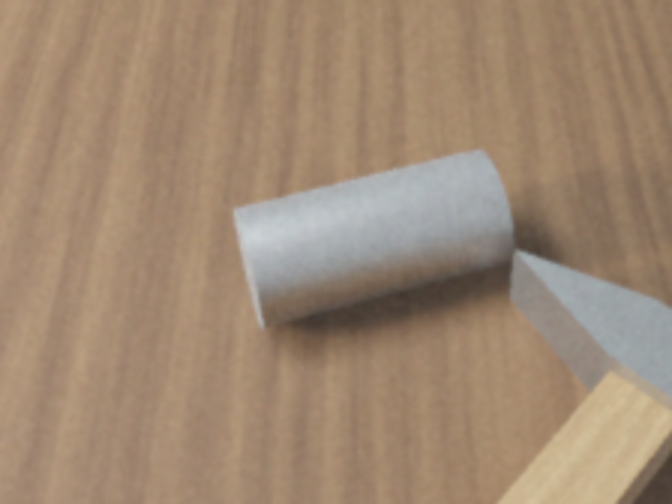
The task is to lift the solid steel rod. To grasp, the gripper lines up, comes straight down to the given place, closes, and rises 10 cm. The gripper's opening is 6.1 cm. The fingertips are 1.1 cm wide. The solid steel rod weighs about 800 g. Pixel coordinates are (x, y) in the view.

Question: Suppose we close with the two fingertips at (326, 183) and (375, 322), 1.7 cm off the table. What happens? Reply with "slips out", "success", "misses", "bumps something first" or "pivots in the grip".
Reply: success
